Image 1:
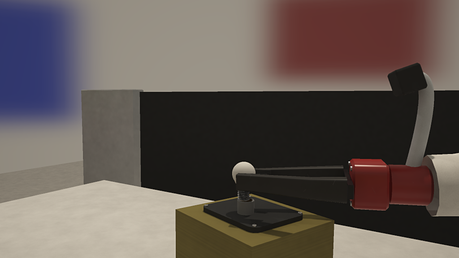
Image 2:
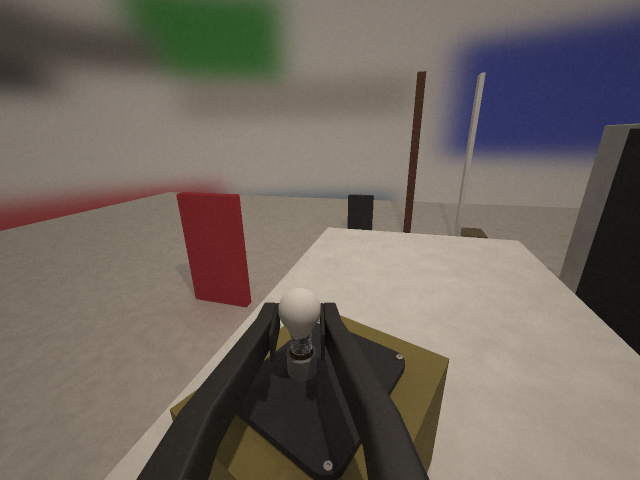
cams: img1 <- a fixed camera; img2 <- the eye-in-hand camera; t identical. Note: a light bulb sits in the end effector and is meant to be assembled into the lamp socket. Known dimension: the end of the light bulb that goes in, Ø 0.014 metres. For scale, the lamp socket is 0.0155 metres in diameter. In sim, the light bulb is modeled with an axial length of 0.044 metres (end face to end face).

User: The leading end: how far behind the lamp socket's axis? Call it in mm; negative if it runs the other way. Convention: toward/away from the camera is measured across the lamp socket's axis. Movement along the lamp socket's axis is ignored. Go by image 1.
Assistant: 0
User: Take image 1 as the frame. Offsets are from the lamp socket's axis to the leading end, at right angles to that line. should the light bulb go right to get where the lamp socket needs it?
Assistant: yes
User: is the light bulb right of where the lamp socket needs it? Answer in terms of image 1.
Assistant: no
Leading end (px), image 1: [243, 199]
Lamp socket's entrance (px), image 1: [245, 199]
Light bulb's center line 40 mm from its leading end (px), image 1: [243, 165]
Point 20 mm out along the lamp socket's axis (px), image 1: [246, 182]
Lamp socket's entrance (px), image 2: [301, 351]
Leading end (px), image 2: [301, 348]
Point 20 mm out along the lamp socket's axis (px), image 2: [300, 326]
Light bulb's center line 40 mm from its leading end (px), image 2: [299, 295]
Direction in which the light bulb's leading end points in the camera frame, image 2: [0.02, 0.94, 0.34]
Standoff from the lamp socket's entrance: 0 mm
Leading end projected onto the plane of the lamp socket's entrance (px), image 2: [301, 349]
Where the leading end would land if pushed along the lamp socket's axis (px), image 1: [243, 199]
